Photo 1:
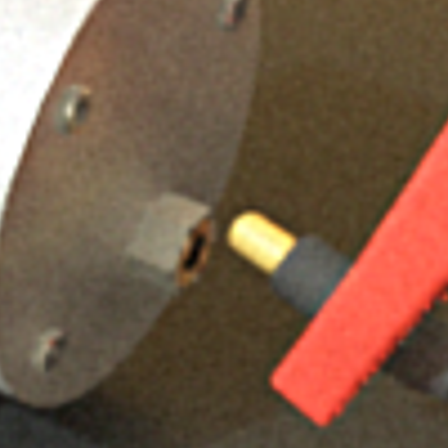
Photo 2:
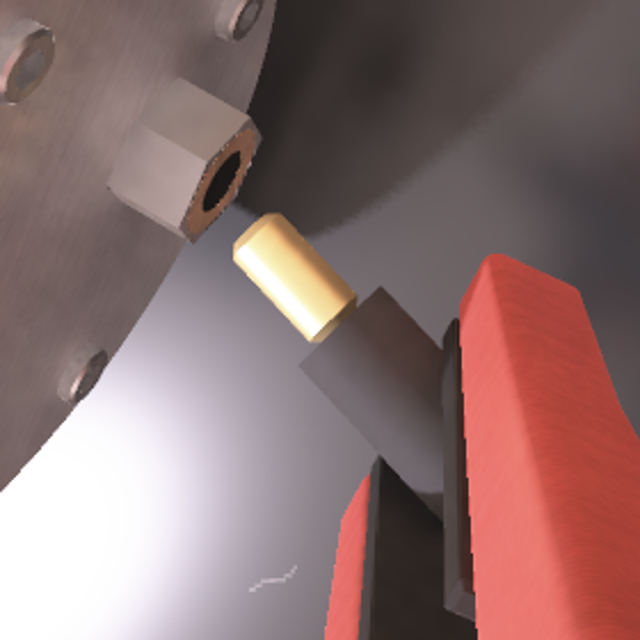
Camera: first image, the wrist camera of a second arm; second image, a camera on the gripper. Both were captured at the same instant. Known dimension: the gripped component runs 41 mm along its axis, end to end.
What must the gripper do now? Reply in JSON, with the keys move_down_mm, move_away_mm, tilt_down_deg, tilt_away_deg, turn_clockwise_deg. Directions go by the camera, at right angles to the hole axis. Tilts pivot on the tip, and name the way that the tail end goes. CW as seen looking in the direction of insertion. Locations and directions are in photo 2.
{"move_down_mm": -2.3, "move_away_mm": 6.2, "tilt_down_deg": -16, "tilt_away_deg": -8, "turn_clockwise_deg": 0}
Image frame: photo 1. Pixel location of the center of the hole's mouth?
(194, 252)
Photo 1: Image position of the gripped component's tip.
(241, 228)
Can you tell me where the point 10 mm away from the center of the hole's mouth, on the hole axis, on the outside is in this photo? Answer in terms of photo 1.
(255, 278)
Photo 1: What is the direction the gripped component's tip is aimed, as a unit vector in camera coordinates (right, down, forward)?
[-0.61, -0.57, 0.56]
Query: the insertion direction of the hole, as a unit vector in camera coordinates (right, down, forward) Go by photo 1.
[-0.82, -0.42, 0.38]
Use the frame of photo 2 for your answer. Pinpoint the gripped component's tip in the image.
(250, 229)
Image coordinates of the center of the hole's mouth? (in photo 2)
(221, 181)
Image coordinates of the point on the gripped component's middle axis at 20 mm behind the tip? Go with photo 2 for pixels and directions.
(414, 405)
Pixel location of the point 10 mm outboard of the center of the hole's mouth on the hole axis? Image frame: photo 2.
(315, 236)
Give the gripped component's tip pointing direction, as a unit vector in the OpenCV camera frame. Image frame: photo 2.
[-0.69, -0.71, 0.12]
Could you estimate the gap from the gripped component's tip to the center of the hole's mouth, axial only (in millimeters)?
6 mm
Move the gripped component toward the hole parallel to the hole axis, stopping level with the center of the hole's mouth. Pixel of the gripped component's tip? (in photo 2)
(190, 194)
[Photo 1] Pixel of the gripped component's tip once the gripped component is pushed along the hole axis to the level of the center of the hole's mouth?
(203, 213)
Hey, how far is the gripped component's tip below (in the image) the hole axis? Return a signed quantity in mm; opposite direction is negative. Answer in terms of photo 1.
-6
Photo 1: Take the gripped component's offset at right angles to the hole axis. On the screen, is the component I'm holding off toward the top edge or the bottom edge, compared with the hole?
top
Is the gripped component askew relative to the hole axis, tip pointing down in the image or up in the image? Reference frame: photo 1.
up
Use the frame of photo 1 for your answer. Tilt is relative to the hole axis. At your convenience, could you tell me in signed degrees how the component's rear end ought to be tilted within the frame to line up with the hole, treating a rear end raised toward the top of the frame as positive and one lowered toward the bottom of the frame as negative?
+10°
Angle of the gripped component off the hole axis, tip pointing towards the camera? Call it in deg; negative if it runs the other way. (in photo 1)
-15
